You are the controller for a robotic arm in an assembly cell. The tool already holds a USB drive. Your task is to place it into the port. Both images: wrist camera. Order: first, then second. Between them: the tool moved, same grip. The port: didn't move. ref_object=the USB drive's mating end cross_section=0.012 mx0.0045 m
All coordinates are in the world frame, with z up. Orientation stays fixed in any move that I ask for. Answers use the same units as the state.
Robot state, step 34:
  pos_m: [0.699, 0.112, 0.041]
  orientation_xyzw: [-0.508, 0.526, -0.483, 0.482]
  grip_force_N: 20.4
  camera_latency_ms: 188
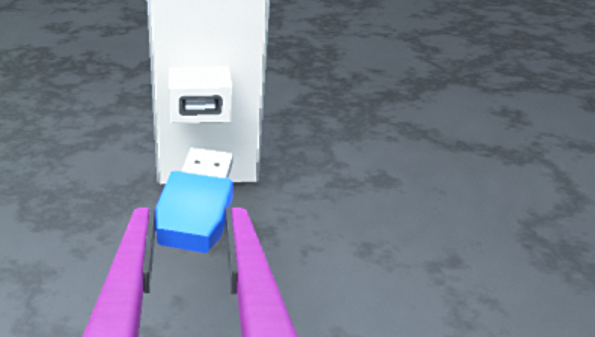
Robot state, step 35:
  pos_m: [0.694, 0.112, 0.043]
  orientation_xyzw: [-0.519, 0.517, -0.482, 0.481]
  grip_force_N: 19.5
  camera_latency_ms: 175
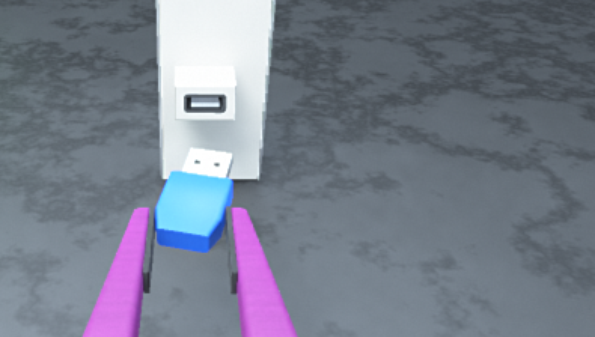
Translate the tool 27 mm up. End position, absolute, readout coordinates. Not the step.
[0.694, 0.112, 0.070]
